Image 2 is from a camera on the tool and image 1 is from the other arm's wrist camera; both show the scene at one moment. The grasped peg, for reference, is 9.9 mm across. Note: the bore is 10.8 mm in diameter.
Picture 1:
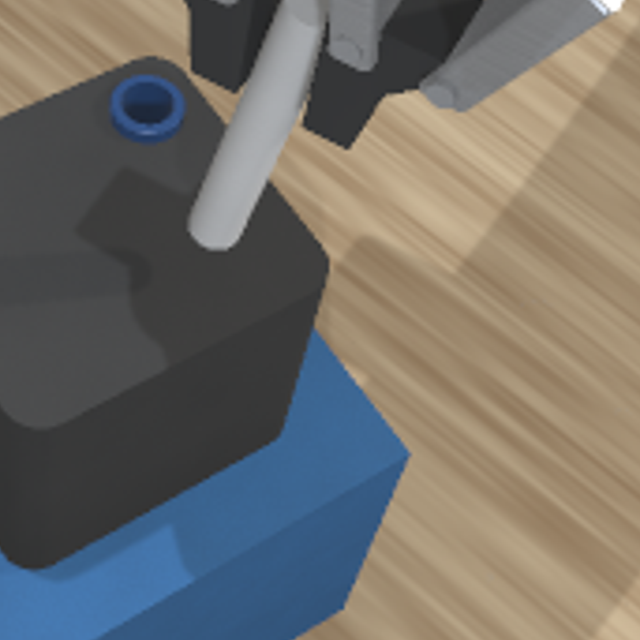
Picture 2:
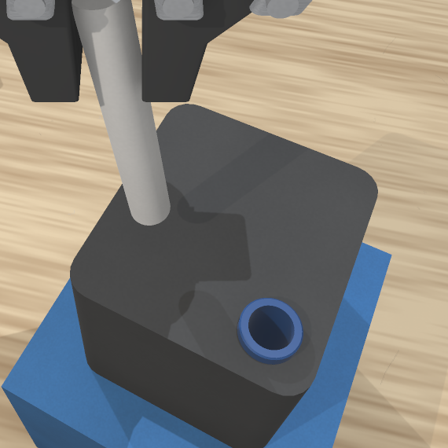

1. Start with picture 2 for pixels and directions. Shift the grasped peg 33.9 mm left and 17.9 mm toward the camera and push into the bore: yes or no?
No. That move goes the wrong way. Swing the grasped peg's rear end 8° right, pivoting on its lower end. Shift the grasped peg 33.9 mm right and 17.9 mm toward the camera. Then guide it straight in.
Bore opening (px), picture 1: [147, 103]
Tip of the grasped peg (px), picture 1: [214, 225]
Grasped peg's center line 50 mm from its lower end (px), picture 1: [285, 70]
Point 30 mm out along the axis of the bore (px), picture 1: [159, 2]
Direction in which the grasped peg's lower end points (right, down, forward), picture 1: [-0.24, 0.51, 0.83]
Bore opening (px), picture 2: [271, 327]
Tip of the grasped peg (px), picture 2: [150, 207]
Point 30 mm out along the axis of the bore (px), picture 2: [297, 271]
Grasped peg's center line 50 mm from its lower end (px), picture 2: [116, 66]
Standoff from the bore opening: 11.2 mm
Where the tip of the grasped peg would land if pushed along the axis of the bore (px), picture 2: [149, 230]
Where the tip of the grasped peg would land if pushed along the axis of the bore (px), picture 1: [208, 259]
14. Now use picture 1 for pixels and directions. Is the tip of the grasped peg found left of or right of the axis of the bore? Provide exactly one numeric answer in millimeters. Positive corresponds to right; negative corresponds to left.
16.0
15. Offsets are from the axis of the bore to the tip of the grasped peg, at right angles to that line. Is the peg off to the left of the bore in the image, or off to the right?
It's off to the right.
